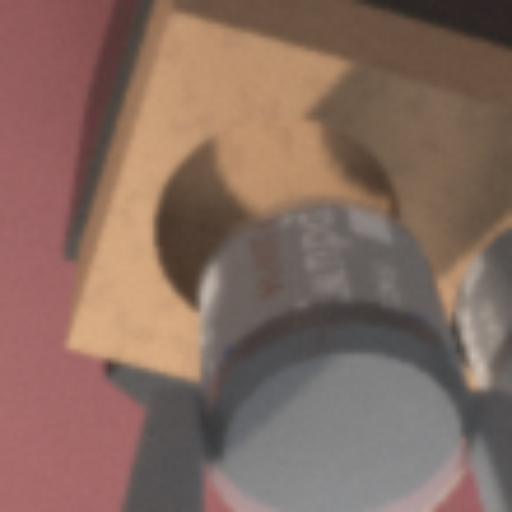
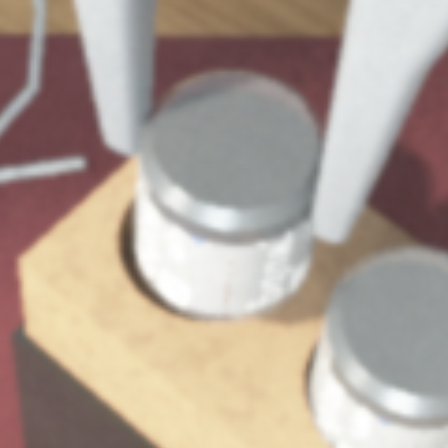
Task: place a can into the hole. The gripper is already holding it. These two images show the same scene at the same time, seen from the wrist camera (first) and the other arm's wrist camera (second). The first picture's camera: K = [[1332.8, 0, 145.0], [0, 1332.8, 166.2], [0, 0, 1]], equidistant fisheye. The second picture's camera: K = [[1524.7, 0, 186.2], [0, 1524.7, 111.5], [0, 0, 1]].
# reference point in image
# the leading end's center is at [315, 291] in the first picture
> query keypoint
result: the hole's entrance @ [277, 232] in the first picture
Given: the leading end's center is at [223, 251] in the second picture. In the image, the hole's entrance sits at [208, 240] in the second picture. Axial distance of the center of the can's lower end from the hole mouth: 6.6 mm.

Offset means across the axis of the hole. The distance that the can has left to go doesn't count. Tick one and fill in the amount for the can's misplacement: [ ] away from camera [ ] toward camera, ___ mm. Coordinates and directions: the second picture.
Toward camera, 5.8 mm

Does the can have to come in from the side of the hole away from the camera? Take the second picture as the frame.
No
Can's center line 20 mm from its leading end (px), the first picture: [332, 387]
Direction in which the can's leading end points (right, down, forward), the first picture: [0.02, -0.43, 0.90]
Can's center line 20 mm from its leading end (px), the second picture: [230, 183]
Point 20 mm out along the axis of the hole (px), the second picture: [214, 174]
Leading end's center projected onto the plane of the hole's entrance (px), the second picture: [221, 272]
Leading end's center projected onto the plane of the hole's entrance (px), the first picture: [310, 264]
